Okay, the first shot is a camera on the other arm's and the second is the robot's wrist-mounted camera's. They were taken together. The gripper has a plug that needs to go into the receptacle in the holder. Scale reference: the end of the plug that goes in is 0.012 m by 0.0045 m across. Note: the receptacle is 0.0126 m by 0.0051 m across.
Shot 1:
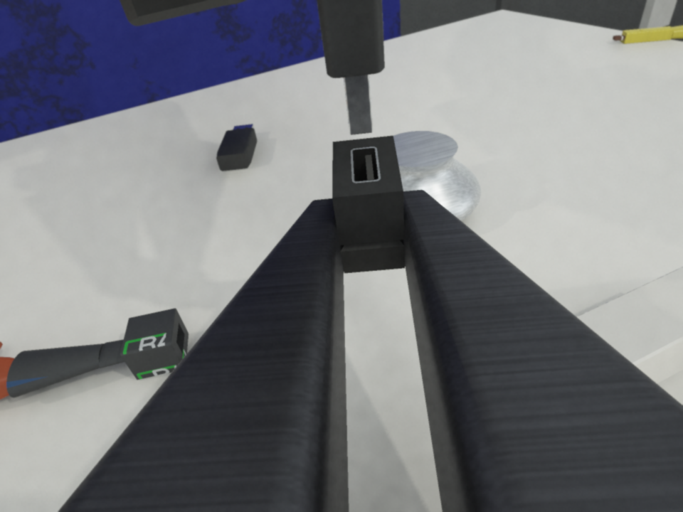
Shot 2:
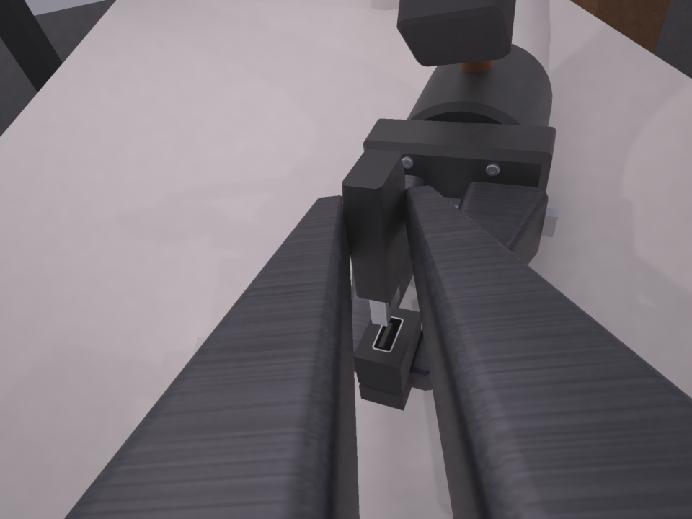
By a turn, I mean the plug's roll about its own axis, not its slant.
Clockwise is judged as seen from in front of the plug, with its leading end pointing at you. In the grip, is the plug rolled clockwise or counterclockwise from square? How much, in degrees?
counterclockwise, 23°
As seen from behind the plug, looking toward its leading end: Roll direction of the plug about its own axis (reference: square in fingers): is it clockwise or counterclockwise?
clockwise
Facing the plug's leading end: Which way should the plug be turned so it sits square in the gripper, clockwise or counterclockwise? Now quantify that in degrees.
clockwise, 23°
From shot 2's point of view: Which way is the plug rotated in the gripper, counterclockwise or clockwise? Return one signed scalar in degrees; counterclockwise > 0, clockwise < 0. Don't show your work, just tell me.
-23
